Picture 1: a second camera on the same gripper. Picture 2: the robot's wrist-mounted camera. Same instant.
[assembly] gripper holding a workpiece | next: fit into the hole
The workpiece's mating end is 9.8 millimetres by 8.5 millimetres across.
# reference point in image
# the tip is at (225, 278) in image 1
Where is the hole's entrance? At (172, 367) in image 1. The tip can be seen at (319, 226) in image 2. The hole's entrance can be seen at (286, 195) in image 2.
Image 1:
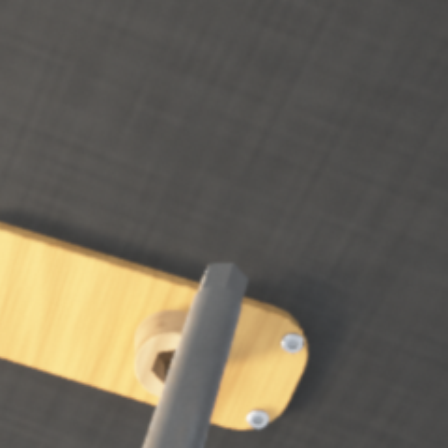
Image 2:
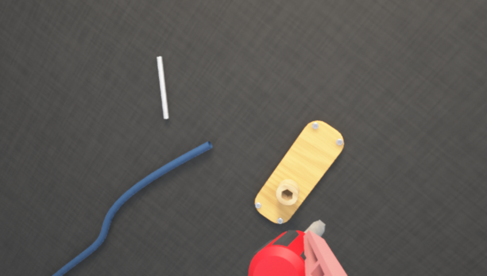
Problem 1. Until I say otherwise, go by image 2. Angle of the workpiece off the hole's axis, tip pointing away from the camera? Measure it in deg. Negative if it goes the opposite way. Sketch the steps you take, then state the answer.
If it were straight, the workpiece would be seen about 26° from end-on
It's seen about 12° from end-on
Its rear end leans 26 - 12 = 14° nearer to the camera, so its tip points further from the camera
So: 14

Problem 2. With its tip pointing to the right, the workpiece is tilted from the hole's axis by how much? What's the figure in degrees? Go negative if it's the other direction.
9

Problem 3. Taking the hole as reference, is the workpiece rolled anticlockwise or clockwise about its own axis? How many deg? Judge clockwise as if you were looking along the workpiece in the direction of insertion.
0 degrees

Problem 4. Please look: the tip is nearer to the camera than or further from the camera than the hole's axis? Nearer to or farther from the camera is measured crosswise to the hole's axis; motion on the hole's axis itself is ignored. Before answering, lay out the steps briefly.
Image 2: tip at (319, 226), hole at (286, 195)
Image 1: tip at (225, 278), hole at (172, 367)
Let g be the gap along the axis, d the offset away from image 2's camera, and s the offset to the right in image 2
s ≈ 27.5 mm
In image 2 it looks 14.5 mm out along the axis: 0.38 g + 0.92 d - 0.12 s = 14.5
In image 1 it looks -17.8 mm out along the axis: 0.48 g - 0.04 d - 0.88 s = -17.8
Solving: g = 14.4 mm, d = 13.4 mm
So: Further

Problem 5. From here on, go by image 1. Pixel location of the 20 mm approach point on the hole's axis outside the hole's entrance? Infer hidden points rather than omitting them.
(175, 411)

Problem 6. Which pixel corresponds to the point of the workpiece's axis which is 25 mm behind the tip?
(203, 350)

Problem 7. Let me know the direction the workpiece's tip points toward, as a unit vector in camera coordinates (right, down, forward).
[0.36, -0.54, 0.76]

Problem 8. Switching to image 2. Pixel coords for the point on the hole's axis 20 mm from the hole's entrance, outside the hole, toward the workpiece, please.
(283, 205)

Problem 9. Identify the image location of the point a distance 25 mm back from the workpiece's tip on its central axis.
(314, 232)

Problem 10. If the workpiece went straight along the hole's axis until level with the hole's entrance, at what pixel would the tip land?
(319, 218)

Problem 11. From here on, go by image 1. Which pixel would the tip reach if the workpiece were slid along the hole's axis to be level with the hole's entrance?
(220, 252)

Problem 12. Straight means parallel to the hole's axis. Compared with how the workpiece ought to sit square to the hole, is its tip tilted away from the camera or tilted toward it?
Toward it

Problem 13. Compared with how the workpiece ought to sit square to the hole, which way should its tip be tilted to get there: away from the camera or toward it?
Away from the camera
